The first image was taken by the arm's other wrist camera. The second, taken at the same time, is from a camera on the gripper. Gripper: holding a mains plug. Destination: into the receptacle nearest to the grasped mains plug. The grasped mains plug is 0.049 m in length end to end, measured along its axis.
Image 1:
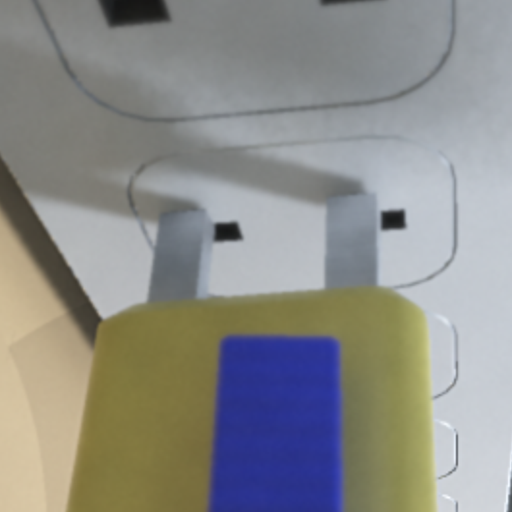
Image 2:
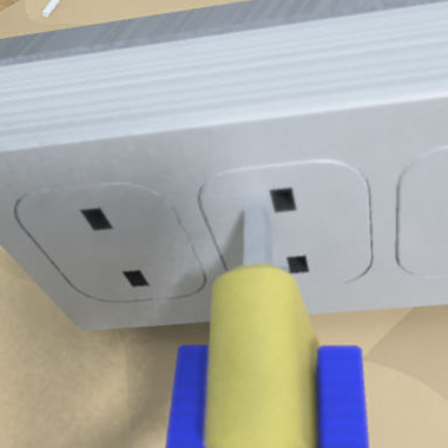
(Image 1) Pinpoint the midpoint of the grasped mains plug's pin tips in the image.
[269, 209]
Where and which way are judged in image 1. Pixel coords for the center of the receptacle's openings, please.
[297, 226]
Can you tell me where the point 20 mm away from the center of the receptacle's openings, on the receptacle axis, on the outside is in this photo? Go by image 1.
[294, 359]
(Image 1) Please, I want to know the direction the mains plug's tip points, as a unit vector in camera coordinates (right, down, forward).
[0.04, -0.84, 0.54]
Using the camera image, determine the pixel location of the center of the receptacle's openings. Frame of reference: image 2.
[291, 235]
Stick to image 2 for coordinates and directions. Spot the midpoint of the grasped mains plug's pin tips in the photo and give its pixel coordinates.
[271, 247]
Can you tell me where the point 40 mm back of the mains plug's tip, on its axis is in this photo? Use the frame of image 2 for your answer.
[273, 430]
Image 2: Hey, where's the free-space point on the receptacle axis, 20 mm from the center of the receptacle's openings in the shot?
[291, 317]
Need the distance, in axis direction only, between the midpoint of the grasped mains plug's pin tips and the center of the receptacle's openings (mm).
0.5 mm
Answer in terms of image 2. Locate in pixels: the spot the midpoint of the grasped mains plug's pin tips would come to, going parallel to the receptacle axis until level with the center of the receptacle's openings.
[271, 245]
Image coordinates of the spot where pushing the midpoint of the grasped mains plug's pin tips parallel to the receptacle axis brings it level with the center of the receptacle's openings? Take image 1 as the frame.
[269, 206]
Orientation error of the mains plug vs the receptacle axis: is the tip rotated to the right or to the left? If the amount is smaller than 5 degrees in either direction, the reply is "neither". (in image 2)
neither
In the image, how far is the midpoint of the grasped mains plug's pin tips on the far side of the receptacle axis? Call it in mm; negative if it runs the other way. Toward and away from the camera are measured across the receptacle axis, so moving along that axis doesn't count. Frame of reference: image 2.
3.7
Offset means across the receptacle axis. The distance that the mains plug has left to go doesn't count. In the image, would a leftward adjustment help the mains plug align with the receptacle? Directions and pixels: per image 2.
No
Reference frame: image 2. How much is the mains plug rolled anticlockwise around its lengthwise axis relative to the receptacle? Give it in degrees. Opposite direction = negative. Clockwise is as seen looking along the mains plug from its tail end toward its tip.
3
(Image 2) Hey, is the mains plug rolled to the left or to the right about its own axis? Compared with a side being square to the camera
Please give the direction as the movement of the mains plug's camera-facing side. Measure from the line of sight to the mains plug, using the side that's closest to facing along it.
left
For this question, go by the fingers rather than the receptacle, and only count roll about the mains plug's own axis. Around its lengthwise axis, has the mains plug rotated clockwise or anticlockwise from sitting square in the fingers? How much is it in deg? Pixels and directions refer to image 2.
anticlockwise, 11 degrees
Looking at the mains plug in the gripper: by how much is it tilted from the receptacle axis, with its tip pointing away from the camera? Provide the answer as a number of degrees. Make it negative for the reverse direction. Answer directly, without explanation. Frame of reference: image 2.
-1
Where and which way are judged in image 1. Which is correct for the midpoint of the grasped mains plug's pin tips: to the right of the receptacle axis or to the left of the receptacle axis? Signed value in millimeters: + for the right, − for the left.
-3.7
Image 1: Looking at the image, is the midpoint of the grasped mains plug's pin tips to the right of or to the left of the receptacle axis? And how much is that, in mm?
left, 3.7 mm
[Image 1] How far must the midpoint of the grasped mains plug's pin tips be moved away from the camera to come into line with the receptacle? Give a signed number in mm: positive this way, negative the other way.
4.2
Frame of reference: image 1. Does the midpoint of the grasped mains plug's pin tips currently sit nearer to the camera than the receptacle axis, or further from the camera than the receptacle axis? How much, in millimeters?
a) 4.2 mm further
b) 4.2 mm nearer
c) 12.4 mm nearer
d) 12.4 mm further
b
